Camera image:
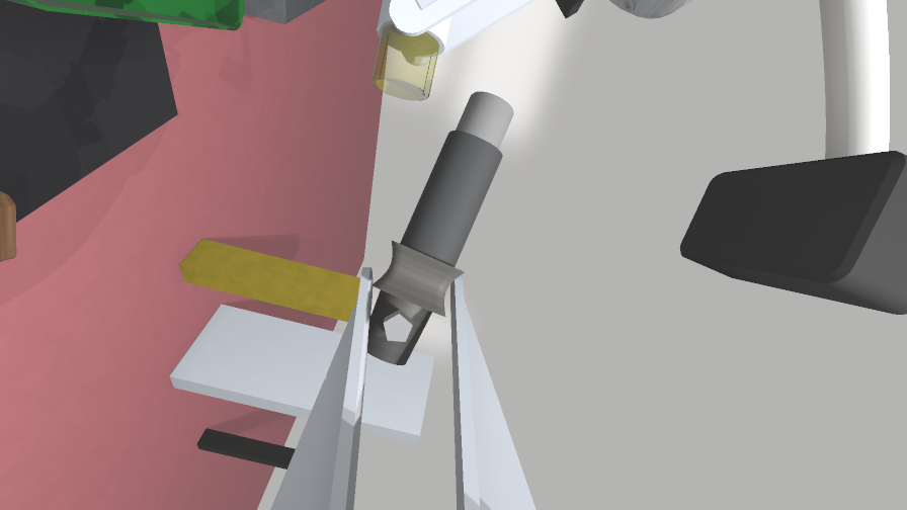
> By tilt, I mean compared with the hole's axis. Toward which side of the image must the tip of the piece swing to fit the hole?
Left
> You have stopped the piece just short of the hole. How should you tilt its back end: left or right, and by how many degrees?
Right, 12°
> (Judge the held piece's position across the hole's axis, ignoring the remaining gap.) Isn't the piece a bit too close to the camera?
Yes
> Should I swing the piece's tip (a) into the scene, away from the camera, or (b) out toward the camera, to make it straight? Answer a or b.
b
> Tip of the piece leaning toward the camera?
No
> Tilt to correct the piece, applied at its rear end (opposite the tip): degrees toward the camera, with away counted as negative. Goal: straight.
-3°
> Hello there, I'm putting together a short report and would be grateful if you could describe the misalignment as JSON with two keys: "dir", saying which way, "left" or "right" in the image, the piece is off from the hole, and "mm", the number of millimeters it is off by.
{"dir": "right", "mm": 25.9}
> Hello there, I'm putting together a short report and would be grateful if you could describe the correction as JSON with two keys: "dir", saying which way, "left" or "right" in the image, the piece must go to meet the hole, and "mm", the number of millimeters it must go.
{"dir": "left", "mm": 25.9}
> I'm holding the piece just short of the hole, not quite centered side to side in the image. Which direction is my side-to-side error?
Rightward.
